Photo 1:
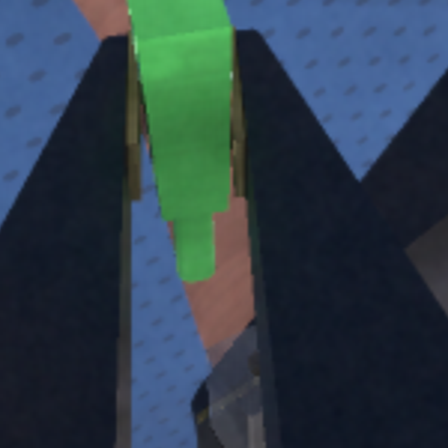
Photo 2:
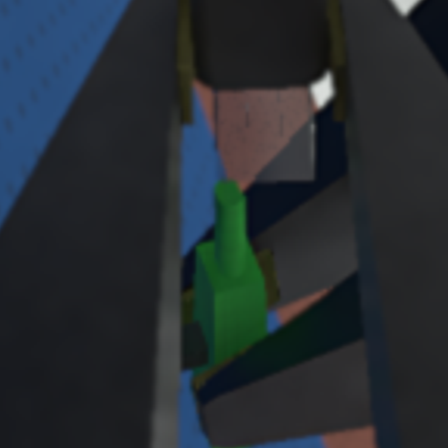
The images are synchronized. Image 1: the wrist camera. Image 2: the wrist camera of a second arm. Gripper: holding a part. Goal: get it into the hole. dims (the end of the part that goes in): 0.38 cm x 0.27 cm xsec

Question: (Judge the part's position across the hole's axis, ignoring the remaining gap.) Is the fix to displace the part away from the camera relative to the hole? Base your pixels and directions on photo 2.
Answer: No
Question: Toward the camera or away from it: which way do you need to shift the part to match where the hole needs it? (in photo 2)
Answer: Toward
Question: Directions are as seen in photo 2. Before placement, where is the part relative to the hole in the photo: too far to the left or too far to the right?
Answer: It's too far to the left.
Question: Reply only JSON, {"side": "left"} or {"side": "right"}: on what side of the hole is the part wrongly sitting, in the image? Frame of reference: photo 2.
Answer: {"side": "left"}
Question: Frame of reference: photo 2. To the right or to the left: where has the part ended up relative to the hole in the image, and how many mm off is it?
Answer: To the left, 4 mm
